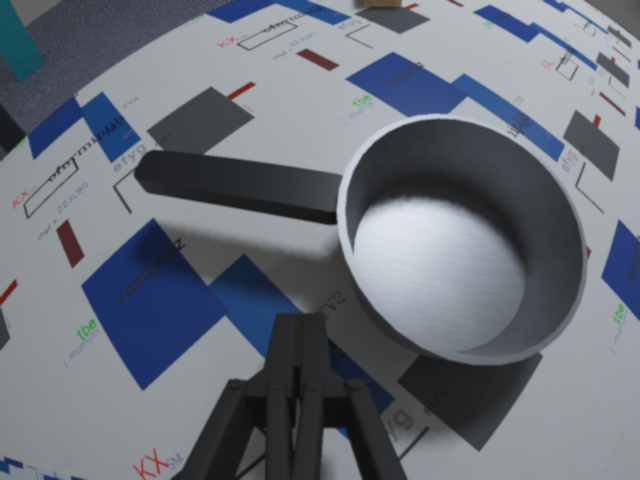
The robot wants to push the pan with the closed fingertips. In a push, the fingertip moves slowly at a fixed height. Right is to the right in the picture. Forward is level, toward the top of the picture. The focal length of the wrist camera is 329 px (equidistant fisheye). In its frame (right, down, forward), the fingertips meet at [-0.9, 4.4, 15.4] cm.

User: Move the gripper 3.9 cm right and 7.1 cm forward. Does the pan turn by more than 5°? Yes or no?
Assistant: Yes

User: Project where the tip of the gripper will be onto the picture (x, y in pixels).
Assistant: [372, 203]

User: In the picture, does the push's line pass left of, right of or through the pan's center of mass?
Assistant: Left of it
